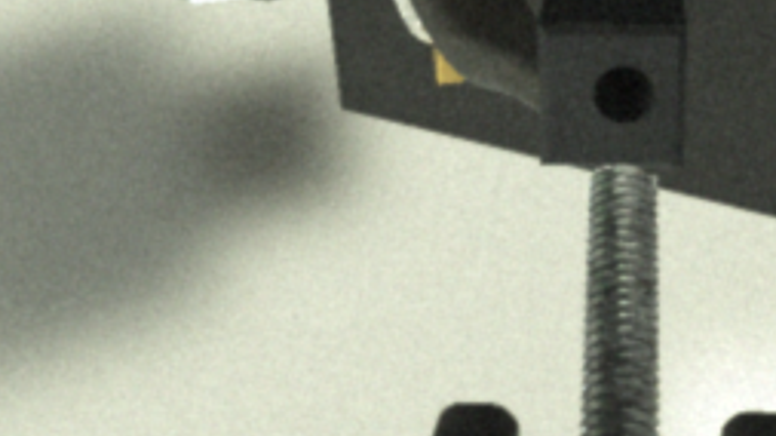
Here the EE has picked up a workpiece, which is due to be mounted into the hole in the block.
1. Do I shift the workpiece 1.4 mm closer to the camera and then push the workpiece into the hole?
No. That move goes the wrong way. Tilt the workpiece's rear end 27 deg closer to the camera, pivoting on its tip. Shift the workpiece 1.4 mm farther from the camera. Then push it straight in.
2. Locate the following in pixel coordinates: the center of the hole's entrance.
[624, 94]
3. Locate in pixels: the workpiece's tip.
[623, 180]
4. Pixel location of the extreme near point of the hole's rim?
[624, 66]
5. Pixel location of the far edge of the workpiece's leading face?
[623, 198]
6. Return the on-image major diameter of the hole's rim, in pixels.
63
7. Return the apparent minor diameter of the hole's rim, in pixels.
57
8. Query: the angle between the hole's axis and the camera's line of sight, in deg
26
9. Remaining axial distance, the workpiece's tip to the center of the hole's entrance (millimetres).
24.1 mm
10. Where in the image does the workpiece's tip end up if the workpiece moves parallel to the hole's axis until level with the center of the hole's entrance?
[623, 85]
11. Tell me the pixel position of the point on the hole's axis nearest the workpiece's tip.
[624, 191]
